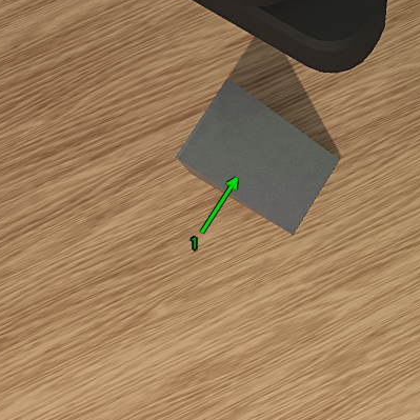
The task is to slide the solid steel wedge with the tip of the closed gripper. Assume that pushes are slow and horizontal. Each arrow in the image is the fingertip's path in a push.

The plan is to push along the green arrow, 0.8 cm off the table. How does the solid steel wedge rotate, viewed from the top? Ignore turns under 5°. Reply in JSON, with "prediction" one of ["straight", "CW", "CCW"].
{"prediction": "straight"}
